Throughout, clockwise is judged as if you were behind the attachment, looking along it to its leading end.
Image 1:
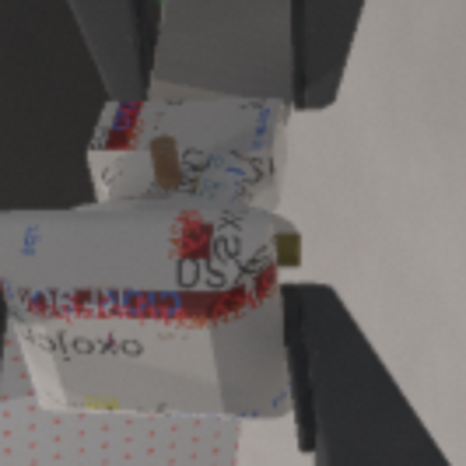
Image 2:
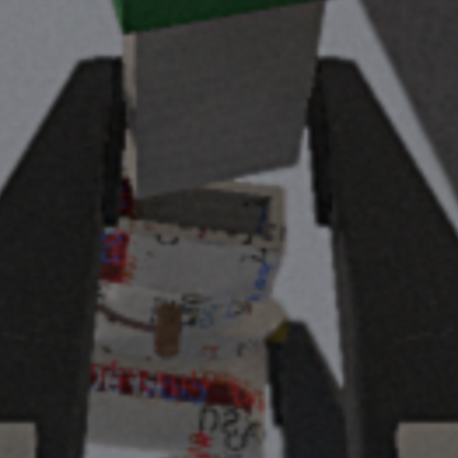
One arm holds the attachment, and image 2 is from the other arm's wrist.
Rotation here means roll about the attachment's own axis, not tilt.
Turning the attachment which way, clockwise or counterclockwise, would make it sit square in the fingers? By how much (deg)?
clockwise, 9 degrees
